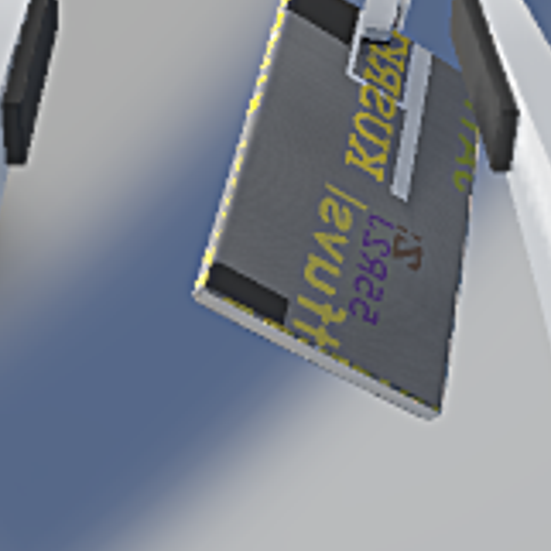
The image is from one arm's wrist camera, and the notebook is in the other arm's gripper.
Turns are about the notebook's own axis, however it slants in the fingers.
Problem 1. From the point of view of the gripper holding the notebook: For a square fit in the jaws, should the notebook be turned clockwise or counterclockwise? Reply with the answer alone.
Clockwise

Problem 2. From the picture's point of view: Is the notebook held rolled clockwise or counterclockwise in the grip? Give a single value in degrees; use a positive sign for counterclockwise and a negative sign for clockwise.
-30.3

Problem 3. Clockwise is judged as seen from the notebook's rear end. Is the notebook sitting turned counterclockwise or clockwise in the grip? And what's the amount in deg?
Counterclockwise, 30.3°

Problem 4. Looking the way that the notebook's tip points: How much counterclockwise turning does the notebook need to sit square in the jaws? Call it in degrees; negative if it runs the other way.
-30.3
